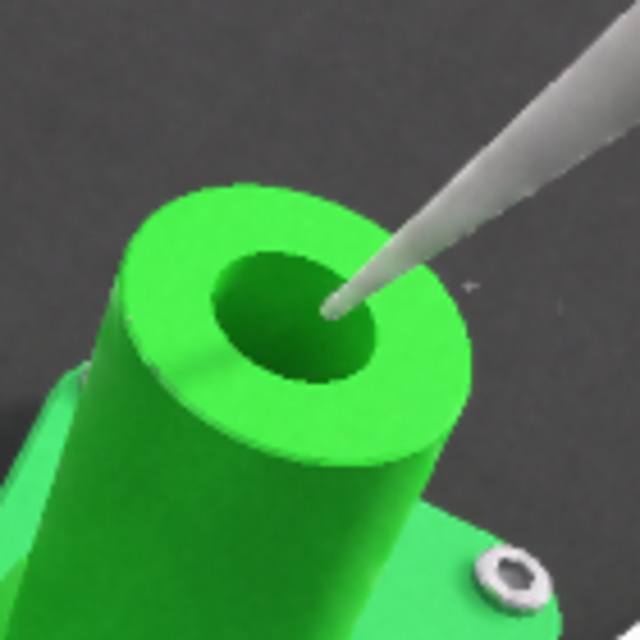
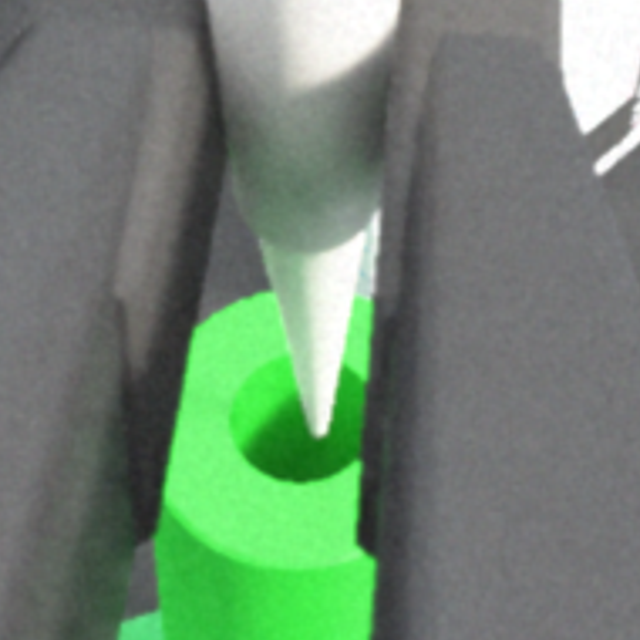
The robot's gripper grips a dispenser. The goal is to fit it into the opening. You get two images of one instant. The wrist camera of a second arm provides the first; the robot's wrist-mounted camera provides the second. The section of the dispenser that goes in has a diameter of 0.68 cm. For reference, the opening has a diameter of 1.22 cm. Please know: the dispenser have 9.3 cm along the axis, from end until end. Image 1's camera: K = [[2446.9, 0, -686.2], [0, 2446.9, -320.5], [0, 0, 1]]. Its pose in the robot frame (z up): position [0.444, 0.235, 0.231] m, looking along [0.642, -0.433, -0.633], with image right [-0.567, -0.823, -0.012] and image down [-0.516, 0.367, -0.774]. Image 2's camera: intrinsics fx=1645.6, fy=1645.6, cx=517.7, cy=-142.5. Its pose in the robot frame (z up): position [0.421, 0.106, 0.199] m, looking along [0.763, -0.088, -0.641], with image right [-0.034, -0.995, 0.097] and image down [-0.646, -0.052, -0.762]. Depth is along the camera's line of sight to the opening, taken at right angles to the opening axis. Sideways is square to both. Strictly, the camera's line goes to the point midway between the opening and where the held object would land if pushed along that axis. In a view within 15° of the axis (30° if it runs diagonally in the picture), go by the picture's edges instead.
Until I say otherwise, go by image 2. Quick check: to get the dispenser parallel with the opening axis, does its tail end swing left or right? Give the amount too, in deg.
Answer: Right, 1°

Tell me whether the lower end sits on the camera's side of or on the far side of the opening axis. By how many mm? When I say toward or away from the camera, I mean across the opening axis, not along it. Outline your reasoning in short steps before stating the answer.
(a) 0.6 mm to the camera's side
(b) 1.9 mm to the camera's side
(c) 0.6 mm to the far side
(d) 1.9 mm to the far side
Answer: Image 2: lower end at [317, 427], opening at [303, 416]
Image 1: lower end at [329, 312], opening at [293, 315]
Let g be the gap along the axis, d the offset away from image 2's camera, and s the offset to the right in image 2
s ≈ 1.2 mm
In image 2 it looks -0.9 mm out along the axis: 0.52 g + 0.86 d - 0.01 s = -0.9
In image 1 it looks 2.2 mm across the axis (right is positive): -0.93 d + 0.35 s = 2.2
Solving: g = 1.5 mm, d = -1.9 mm
Answer: b

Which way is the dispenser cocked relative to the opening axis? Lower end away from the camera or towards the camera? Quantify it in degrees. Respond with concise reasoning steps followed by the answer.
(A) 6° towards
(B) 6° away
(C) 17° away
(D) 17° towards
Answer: If it were straight, the dispenser would be seen about 31° from end-on
It's seen about 14° from end-on
Its tail end leans 31 - 14 = 17° towards the camera, so its lower end points away from the camera
Answer: C
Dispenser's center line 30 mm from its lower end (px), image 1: [545, 140]
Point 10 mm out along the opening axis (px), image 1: [326, 233]
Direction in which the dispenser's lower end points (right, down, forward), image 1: [-0.15, 0.59, 0.80]
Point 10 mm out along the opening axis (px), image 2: [305, 348]
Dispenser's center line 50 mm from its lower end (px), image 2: [310, 206]
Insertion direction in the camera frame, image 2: [-0.10, 0.76, 0.64]
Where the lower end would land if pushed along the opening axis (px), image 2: [317, 437]
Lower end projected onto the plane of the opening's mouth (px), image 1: [324, 324]
